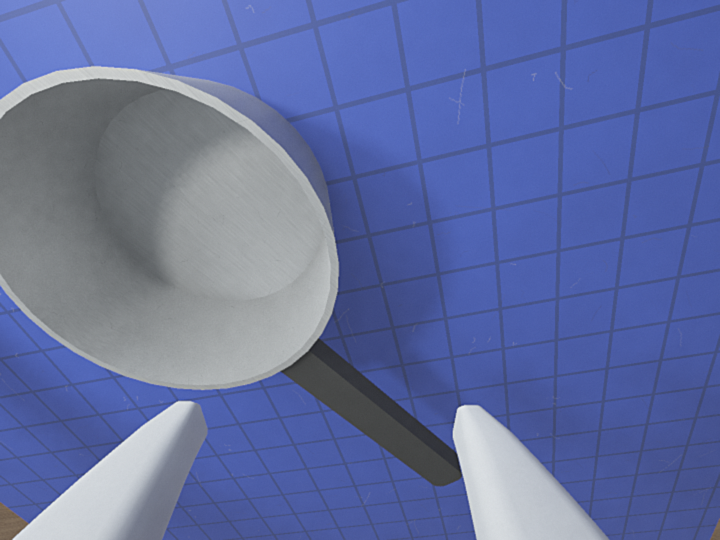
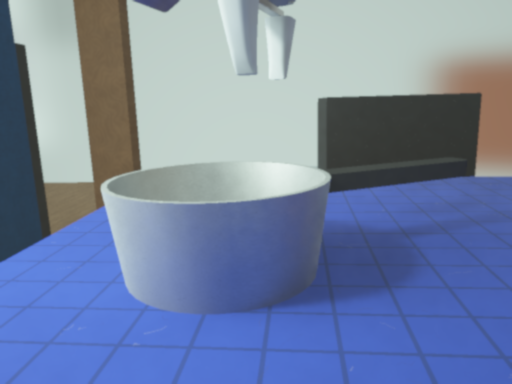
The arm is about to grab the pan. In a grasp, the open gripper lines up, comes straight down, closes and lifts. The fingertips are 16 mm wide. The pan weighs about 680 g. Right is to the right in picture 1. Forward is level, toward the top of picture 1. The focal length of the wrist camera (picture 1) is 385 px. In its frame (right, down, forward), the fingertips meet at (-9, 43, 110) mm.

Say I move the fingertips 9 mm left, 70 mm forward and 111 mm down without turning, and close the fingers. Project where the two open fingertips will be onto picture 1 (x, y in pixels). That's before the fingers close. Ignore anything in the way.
(240, 99) and (405, 99)

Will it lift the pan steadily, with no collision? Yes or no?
No

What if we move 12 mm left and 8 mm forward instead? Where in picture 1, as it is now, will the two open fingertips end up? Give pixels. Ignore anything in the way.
(156, 399) and (416, 402)

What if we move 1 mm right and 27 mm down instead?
(234, 351) and (441, 354)
